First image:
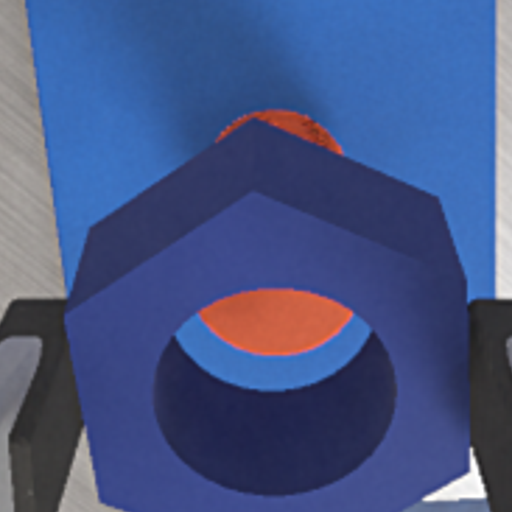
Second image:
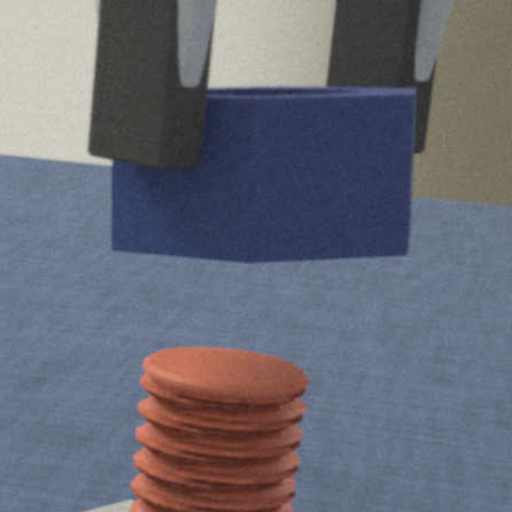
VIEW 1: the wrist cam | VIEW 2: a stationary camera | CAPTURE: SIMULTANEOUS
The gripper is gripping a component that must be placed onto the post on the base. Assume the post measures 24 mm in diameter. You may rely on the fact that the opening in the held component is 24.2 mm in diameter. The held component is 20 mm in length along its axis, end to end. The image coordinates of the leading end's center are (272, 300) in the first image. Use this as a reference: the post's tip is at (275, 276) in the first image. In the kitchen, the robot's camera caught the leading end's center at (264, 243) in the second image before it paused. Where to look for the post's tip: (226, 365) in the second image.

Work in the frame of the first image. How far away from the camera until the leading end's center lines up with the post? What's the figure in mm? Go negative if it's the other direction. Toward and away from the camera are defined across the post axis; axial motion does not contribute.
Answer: 4

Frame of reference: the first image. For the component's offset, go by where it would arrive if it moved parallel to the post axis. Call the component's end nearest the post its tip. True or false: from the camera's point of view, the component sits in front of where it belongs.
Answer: True

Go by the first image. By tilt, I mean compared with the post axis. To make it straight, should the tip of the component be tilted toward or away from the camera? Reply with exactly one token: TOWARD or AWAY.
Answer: AWAY

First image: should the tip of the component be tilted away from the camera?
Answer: yes

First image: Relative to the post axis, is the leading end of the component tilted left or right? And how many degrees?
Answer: left, 1 degree

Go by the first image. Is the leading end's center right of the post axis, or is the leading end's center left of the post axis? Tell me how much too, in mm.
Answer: 0 mm

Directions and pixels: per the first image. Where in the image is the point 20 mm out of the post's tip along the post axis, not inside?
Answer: (275, 340)

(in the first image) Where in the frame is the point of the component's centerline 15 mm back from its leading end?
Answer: (274, 368)

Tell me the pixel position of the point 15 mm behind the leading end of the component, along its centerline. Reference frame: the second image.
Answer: (266, 132)

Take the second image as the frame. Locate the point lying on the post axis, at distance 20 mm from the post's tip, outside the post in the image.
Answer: (241, 224)

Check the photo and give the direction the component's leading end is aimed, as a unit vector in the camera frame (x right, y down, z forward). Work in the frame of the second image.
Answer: [0.01, 0.98, 0.21]

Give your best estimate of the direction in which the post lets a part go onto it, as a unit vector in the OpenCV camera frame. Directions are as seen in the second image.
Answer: [-0.06, 0.96, 0.28]

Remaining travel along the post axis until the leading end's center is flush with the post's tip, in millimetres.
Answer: 18 mm

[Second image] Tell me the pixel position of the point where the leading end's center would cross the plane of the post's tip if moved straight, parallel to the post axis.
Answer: (250, 371)

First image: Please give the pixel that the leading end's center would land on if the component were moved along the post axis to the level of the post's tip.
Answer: (272, 246)

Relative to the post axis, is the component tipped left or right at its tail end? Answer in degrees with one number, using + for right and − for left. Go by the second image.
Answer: -5

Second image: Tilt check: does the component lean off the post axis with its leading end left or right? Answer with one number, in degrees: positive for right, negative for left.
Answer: 5
